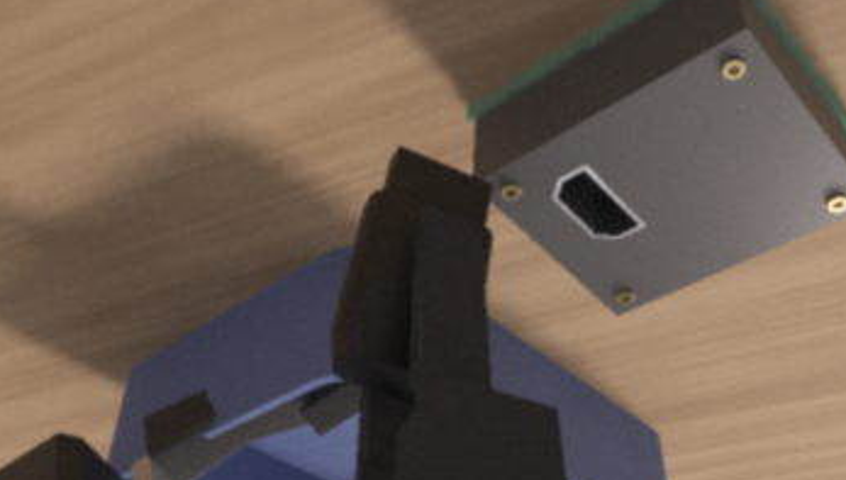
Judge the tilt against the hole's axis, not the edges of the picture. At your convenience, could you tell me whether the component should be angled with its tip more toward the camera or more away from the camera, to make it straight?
Away
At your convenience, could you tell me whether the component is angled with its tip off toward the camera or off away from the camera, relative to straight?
Toward
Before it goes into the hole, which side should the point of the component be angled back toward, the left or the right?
It should be angled back toward the left.
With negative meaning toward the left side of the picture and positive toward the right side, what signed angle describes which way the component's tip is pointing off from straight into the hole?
+6°
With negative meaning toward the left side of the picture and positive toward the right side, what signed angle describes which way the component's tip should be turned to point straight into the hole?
-6°
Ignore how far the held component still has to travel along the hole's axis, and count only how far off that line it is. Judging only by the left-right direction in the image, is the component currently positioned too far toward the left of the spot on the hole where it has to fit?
Yes
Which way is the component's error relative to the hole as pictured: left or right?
Left
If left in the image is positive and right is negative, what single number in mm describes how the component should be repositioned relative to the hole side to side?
-29.9 mm
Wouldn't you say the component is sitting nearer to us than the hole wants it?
Yes
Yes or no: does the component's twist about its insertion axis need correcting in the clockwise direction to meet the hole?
Yes
